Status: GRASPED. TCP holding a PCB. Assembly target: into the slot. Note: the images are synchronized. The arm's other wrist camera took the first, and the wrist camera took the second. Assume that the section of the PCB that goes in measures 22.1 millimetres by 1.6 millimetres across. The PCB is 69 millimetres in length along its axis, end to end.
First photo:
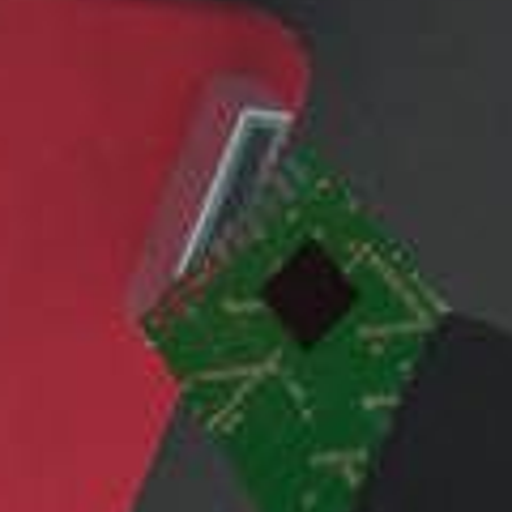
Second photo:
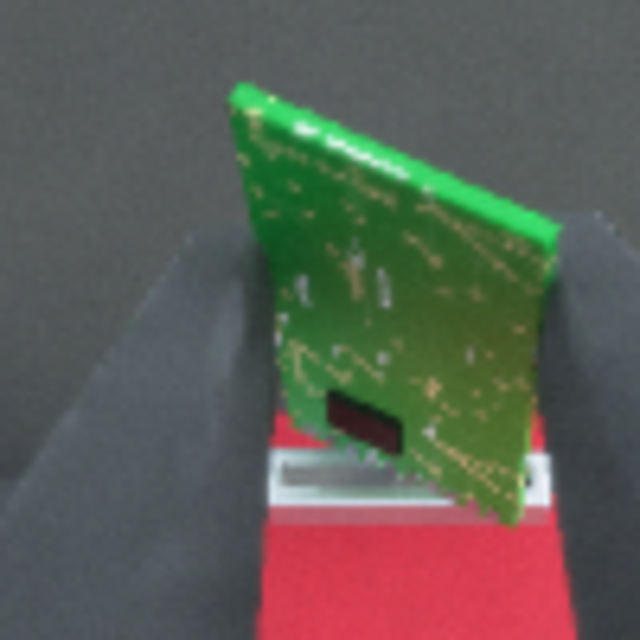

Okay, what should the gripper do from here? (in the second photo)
Roll the PCB 25° counterclockwise, as seen from its back end. Then guide it straight in.
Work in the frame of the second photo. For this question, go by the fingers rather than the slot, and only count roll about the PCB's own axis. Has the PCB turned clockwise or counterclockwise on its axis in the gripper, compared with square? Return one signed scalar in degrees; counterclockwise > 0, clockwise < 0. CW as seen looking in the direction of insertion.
-29
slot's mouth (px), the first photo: (220, 234)
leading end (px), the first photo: (224, 234)
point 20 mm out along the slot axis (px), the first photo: (320, 365)
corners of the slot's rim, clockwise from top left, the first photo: (253, 126), (276, 128), (189, 335), (167, 335)
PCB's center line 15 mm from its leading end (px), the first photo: (297, 330)
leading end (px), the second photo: (406, 472)
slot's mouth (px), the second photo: (407, 476)
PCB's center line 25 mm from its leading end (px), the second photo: (402, 385)
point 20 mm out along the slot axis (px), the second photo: (404, 408)
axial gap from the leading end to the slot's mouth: 0.2 mm
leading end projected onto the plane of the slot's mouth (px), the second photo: (406, 472)
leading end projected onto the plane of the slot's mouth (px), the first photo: (223, 233)
